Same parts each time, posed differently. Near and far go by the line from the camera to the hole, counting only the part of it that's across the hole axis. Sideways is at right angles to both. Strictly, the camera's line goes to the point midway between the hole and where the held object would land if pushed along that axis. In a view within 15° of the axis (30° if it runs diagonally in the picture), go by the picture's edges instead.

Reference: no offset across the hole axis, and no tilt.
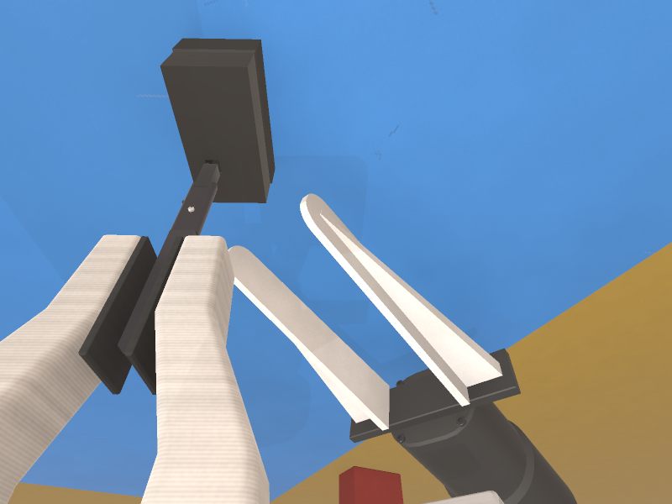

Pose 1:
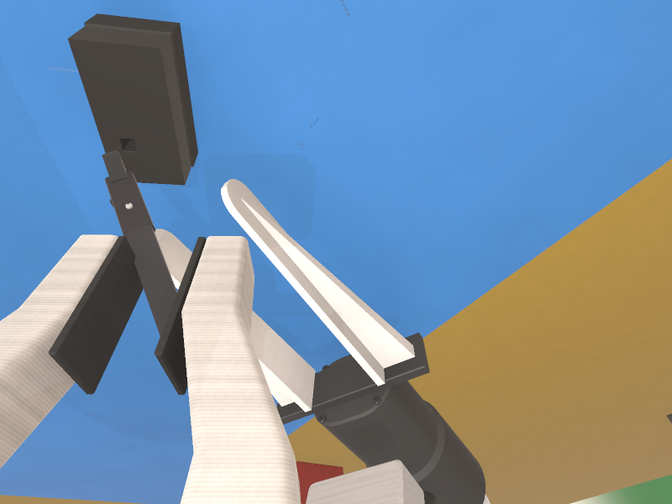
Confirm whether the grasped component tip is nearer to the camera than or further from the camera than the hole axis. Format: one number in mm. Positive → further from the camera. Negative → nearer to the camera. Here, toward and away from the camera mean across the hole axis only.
-2.3
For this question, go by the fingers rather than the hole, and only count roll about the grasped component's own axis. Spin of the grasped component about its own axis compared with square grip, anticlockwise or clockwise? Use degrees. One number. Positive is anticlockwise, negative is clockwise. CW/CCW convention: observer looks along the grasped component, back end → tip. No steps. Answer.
-3.3
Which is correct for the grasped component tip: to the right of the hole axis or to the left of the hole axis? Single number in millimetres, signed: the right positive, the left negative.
-2.1
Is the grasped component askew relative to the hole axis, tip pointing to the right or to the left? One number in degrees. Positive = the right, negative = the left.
-25.5
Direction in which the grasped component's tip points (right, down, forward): [-0.50, -0.72, 0.48]

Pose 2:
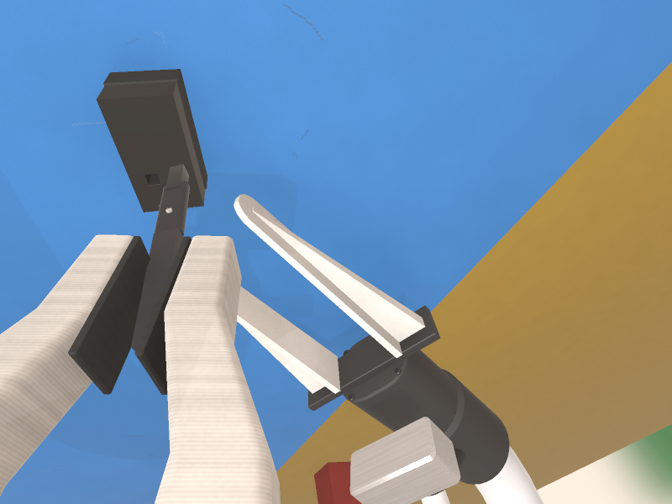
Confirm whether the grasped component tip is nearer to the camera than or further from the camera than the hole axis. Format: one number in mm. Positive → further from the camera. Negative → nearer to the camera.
-19.6
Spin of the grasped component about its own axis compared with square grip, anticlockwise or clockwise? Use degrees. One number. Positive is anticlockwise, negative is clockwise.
9.9
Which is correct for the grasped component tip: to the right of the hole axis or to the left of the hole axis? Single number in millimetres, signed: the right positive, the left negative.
7.7
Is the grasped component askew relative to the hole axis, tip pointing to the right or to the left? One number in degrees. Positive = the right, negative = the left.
0.0
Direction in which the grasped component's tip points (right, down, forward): [-0.20, -0.68, 0.71]

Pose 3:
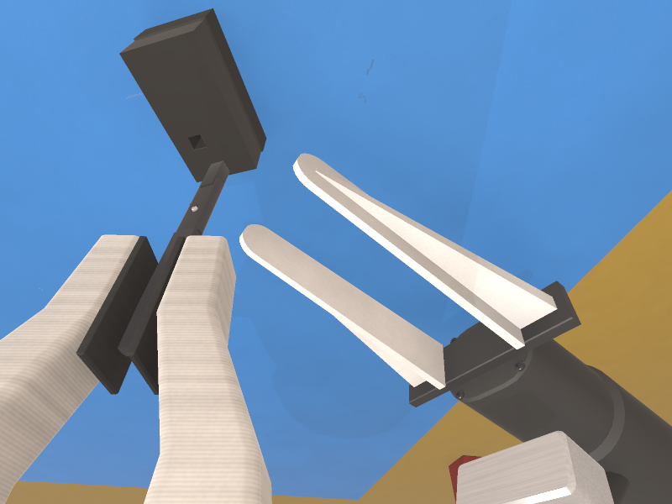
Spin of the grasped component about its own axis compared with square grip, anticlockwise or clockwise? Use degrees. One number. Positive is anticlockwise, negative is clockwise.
20.3
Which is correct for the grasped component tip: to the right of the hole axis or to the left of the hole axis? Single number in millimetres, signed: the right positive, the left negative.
9.8
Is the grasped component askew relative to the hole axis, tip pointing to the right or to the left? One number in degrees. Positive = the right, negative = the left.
2.2
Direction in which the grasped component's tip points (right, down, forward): [0.05, -0.71, 0.71]

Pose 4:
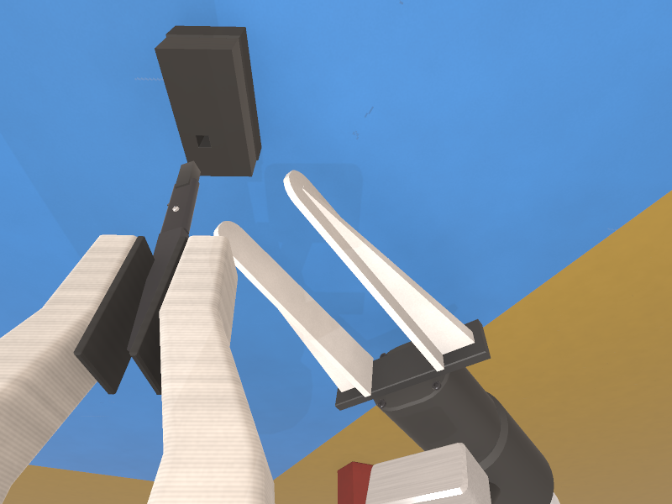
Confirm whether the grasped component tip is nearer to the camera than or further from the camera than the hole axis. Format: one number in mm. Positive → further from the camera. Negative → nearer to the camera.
-2.3
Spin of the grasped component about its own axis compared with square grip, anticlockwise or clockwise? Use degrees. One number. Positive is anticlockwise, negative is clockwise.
15.9
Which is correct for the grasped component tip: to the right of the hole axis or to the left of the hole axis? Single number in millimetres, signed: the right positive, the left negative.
0.1
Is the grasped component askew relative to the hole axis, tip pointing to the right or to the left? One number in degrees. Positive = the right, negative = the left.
-6.3
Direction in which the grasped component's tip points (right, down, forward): [-0.13, -0.70, 0.70]

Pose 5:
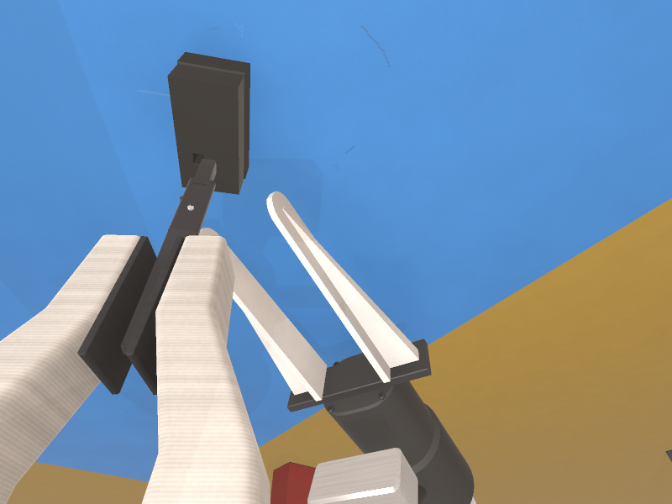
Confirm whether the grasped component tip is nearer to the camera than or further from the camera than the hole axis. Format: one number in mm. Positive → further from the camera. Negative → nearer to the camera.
-18.9
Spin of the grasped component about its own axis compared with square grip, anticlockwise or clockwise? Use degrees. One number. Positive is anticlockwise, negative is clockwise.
-10.4
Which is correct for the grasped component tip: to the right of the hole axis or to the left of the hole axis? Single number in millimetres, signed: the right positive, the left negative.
4.0
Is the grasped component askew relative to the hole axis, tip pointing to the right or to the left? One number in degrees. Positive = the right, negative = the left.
-1.6
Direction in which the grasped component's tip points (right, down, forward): [-0.02, -0.72, 0.70]

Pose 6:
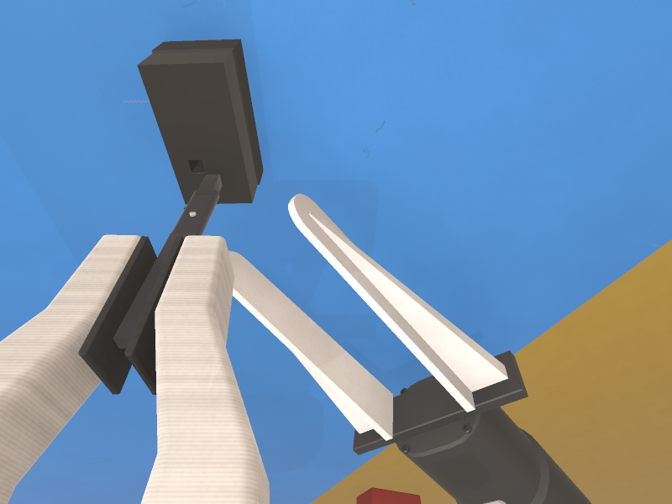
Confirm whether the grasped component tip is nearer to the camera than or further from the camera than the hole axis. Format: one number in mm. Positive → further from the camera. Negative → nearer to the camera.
0.6
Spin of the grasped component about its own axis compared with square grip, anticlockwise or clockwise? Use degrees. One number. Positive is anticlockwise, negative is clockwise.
0.7
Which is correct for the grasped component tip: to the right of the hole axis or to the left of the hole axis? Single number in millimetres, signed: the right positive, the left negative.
6.6
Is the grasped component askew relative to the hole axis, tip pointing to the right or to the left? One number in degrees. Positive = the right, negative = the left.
1.5
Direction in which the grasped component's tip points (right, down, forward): [0.00, -0.63, 0.78]

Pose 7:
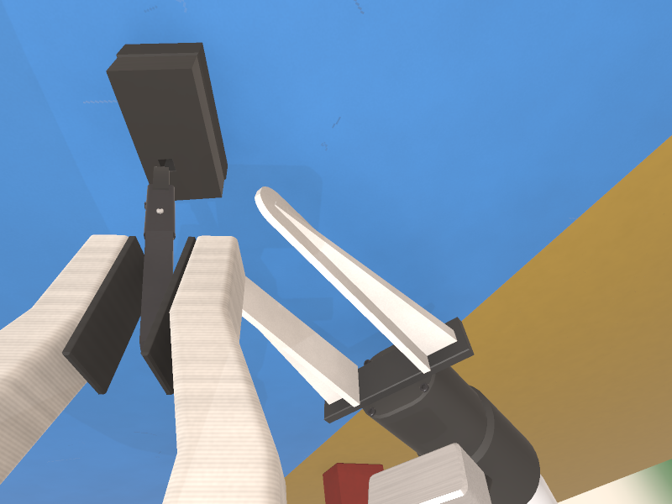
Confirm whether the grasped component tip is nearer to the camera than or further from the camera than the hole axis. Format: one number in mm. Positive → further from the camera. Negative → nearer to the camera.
-2.8
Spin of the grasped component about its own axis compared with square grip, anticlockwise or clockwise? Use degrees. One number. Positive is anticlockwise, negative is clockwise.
-13.1
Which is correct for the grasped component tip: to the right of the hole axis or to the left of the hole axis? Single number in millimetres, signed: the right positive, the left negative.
-0.9
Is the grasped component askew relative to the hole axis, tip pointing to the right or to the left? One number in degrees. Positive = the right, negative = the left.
-8.2
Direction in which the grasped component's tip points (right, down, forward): [-0.30, -0.66, 0.69]
